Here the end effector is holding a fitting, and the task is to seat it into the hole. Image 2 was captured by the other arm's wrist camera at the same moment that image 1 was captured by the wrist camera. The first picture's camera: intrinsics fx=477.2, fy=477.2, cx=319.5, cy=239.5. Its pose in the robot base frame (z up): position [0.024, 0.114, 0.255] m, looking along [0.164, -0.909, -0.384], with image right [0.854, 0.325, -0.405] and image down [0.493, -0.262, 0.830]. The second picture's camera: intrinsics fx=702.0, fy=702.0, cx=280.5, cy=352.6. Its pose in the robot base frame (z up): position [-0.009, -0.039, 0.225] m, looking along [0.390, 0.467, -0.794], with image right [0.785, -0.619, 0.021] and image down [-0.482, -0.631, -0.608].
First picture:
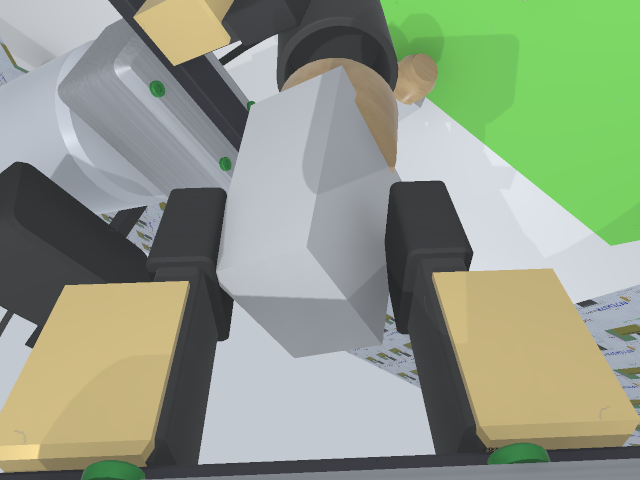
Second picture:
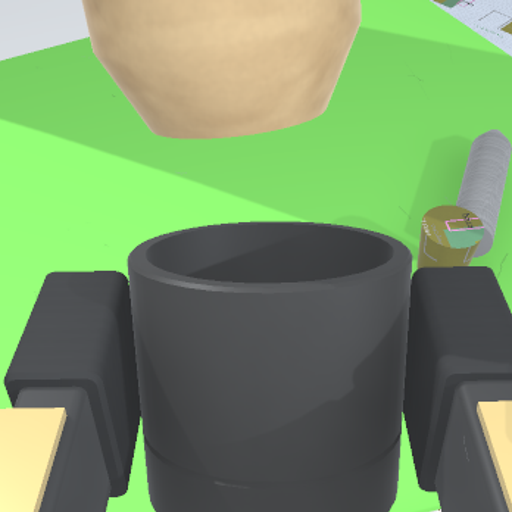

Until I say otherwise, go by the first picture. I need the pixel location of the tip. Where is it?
[340, 96]
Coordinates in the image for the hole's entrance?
[337, 78]
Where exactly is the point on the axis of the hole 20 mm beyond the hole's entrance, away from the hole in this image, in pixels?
[342, 121]
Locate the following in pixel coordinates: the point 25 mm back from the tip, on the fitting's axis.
[328, 159]
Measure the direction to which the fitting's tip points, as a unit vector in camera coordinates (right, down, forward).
[0.13, -0.73, 0.67]
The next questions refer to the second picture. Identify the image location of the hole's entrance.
[270, 248]
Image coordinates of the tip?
[238, 116]
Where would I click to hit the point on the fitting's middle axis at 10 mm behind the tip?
[225, 18]
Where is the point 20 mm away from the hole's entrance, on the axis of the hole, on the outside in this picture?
[267, 66]
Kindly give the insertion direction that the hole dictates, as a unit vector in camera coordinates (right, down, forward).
[0.01, 0.93, 0.37]
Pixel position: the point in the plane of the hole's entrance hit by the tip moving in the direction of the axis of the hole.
[241, 245]
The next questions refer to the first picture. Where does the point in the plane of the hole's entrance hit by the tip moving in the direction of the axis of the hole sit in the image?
[337, 66]
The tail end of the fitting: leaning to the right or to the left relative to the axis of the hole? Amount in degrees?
9 degrees left
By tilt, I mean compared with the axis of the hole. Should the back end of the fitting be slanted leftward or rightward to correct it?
It should be slanted rightward.
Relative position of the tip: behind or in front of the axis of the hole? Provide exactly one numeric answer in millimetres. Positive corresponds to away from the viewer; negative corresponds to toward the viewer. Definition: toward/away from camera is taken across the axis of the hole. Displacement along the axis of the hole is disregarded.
-4
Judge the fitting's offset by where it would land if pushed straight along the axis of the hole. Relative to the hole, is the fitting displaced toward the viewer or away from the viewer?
Toward the viewer
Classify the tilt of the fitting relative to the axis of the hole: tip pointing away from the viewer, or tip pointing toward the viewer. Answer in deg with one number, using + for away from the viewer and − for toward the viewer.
2
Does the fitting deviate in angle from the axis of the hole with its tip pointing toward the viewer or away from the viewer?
away
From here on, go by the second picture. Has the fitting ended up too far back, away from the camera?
Yes
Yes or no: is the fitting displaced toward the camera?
No
